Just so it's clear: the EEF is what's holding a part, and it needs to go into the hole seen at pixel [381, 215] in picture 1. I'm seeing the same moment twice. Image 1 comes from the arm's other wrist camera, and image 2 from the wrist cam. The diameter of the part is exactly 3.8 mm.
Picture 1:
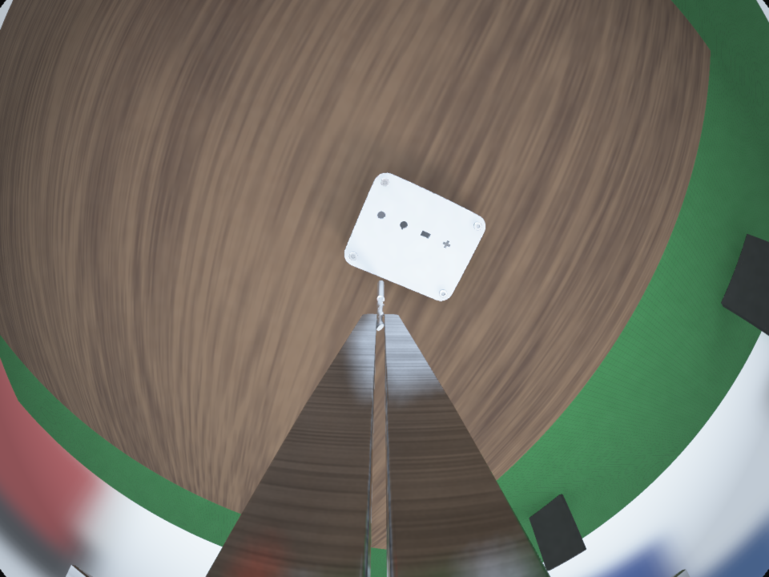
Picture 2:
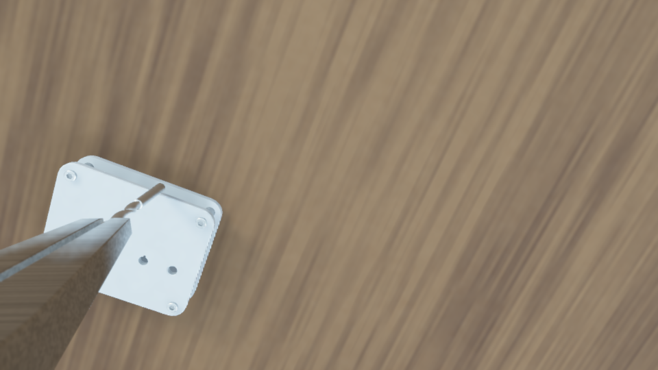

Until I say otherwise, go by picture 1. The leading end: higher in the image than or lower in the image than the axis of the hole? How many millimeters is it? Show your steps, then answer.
Leading end at (380, 283), hole at (381, 215)
Gap along the axis ≈ 0.1 mm
Pushed straight in, it lands at (380, 283)
Its miss has a component of 68.2 px down in the image
Scale that way ≈ 1.78 px/mm
Offset = 68.2 / 1.78 = 38.3 mm
Answer: Lower, 38.3 mm
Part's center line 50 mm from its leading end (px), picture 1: (380, 325)
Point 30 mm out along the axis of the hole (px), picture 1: (381, 223)
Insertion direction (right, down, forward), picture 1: [-0.01, -0.36, 0.93]
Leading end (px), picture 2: (160, 187)
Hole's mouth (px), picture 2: (172, 270)
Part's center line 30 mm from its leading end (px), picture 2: (128, 211)
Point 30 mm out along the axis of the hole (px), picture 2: (143, 308)
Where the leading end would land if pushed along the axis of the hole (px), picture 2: (161, 187)
